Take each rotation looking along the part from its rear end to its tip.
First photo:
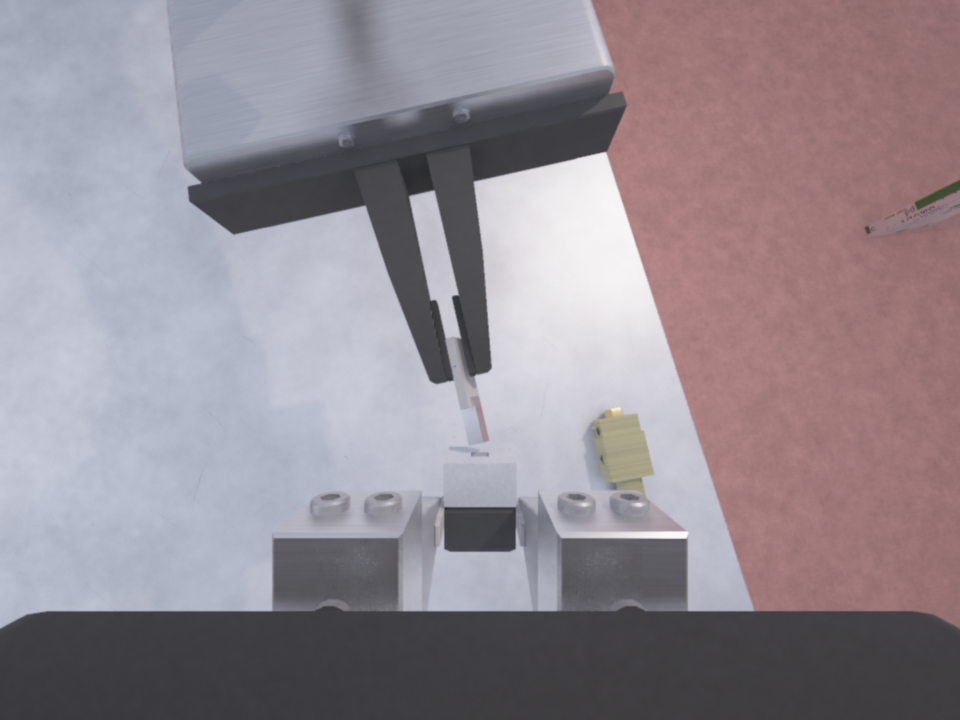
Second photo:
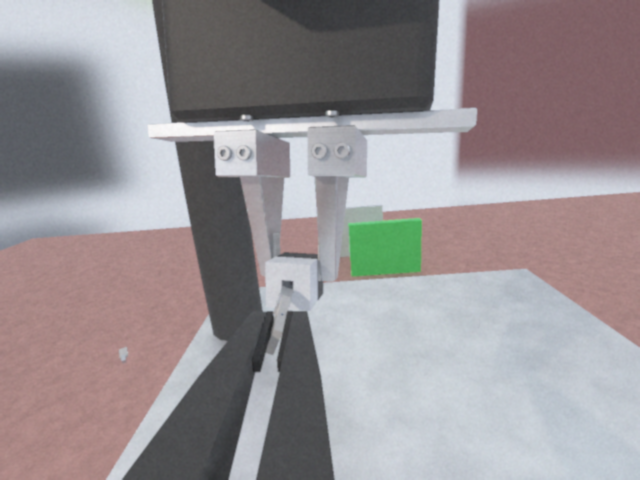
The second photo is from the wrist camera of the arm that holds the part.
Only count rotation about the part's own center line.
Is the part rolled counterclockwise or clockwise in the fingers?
Clockwise
